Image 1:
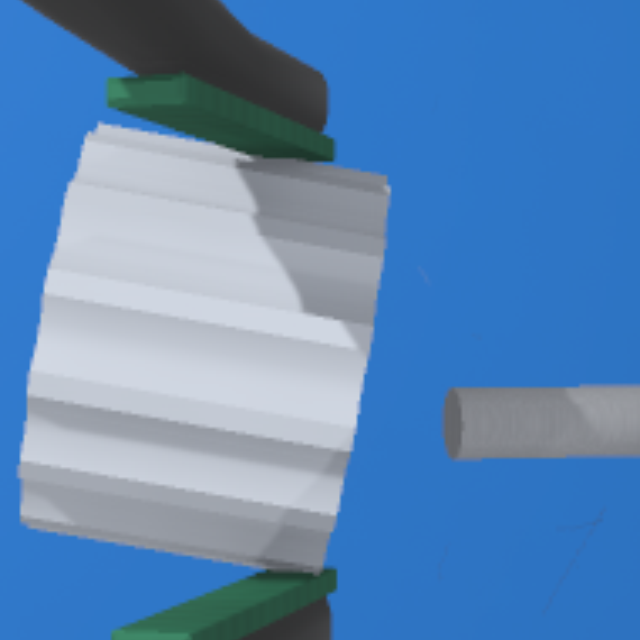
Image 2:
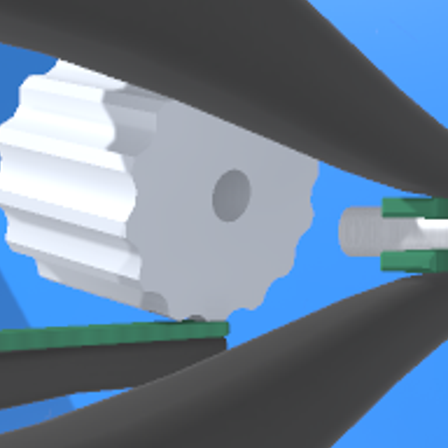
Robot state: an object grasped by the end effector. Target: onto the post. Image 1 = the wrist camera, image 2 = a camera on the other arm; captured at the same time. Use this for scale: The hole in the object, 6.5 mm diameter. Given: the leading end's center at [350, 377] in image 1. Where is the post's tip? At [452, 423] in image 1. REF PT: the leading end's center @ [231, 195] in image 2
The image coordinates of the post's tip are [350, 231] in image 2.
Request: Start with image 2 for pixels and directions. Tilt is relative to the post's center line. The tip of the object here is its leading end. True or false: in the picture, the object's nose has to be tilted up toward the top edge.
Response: True

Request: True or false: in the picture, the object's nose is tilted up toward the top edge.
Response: False

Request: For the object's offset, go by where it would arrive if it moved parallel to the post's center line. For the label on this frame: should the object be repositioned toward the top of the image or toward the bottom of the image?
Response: Bottom

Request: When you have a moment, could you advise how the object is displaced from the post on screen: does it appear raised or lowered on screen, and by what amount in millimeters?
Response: Raised, 4 mm

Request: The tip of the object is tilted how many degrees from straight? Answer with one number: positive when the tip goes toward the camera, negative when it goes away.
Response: +9°

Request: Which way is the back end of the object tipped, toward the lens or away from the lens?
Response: Away from the lens

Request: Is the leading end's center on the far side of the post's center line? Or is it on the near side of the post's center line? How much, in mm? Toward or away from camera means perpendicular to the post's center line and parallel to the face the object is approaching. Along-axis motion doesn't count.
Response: Near side, 9 mm

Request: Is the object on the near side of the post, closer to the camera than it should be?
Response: Yes
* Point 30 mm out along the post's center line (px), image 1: [102, 429]
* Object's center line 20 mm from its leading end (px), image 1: [100, 332]
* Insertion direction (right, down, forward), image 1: [0.98, -0.01, 0.19]
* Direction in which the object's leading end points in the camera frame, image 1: [0.98, 0.18, 0.03]
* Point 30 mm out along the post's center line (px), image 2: [151, 229]
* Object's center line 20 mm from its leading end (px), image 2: [116, 168]
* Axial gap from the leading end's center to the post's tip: 11 mm
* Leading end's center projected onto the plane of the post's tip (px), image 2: [312, 195]
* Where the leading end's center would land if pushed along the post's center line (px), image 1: [484, 375]

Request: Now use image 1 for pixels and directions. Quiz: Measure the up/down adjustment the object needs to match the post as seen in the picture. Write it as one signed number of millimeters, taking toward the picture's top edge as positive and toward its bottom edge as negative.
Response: -4 mm
